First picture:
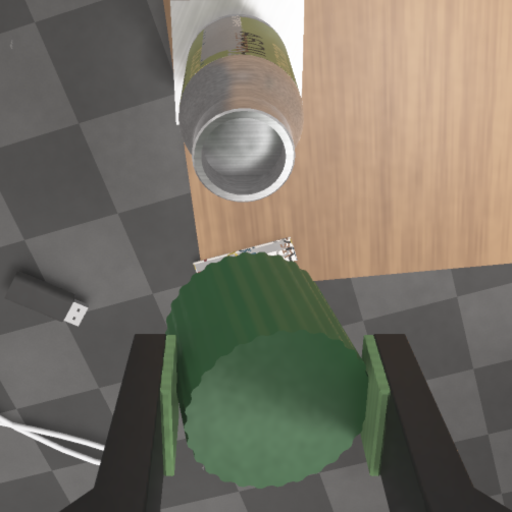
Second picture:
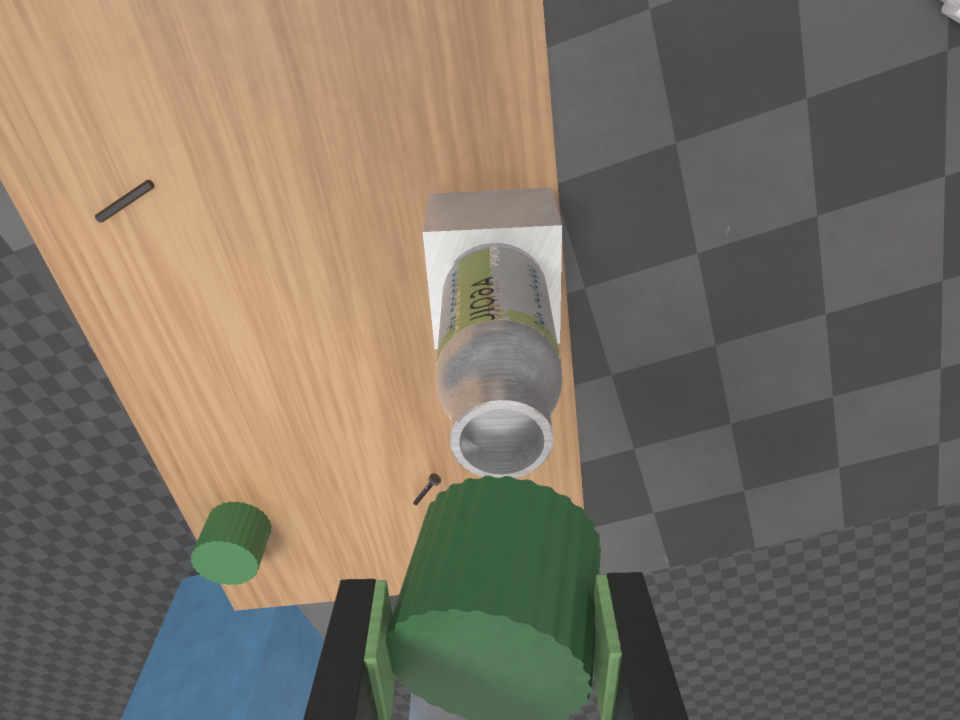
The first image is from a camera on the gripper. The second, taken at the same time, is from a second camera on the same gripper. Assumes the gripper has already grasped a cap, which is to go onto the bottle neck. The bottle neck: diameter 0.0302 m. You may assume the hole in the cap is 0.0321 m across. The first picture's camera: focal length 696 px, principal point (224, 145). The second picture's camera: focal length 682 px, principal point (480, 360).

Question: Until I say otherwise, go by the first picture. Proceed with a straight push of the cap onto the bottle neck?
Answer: No. Swing the cap's back end 11° to the left and 2° away from the viewer, pivoting on its leading end. Move the cap 1.7 mm to the right and 18.5 mm toward the viewer. Then push it straight on.

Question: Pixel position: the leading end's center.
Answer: (245, 323)

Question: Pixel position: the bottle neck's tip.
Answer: (243, 157)

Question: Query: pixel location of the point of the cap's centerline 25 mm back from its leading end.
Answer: (273, 395)

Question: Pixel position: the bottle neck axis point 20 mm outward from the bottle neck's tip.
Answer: (245, 188)

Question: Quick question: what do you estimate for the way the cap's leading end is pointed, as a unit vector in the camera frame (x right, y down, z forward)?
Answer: [-0.20, -0.34, 0.92]

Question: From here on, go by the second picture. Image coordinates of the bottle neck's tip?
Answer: (501, 442)

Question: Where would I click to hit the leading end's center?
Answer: (510, 538)

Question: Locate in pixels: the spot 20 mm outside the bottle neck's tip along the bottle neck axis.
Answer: (504, 492)

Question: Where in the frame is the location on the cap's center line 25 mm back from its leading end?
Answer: (489, 647)

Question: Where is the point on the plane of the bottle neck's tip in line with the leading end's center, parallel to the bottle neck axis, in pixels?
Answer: (503, 391)

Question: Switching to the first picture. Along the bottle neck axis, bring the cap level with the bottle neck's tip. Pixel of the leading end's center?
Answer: (240, 213)
